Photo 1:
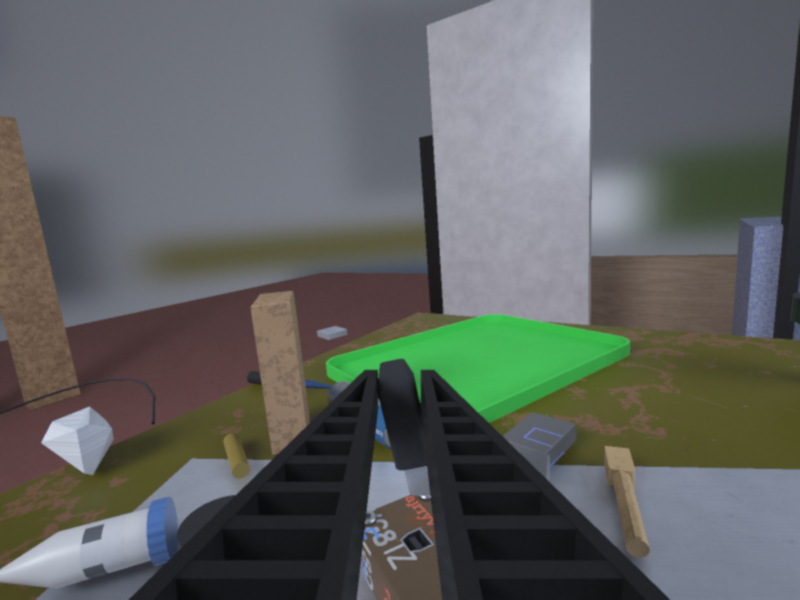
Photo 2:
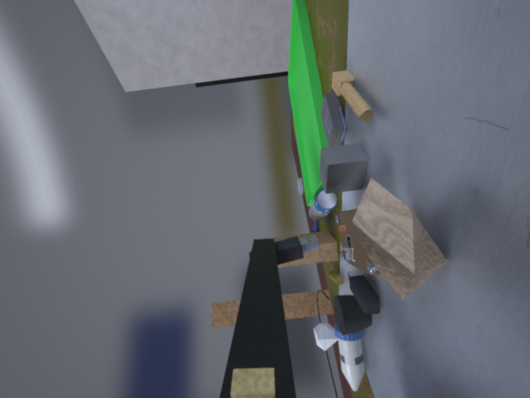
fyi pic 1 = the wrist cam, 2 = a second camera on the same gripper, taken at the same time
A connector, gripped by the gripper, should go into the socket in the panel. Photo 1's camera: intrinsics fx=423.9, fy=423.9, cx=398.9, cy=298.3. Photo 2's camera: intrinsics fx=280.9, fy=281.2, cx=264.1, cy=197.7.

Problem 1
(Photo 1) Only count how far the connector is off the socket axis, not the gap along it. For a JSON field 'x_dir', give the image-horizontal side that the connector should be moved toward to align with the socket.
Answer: left
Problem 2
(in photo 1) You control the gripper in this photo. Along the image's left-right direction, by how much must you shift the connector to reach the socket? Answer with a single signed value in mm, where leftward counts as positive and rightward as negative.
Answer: +2.9 mm
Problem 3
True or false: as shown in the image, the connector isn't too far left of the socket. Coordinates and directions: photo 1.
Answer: True
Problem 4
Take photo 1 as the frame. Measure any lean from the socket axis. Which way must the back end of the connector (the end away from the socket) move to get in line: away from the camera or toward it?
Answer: Away from the camera
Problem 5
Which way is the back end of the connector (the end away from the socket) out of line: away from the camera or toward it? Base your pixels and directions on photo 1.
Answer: Toward it
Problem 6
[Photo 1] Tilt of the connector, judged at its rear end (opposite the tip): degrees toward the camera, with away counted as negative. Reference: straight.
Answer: 3°
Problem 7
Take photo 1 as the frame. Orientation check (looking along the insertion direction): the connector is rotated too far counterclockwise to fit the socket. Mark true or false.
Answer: False
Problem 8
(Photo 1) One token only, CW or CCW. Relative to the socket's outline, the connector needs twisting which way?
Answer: CCW
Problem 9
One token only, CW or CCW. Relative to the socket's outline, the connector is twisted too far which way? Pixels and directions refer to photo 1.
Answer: CW
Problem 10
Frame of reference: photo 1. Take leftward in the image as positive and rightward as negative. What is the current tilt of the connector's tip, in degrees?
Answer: -7°
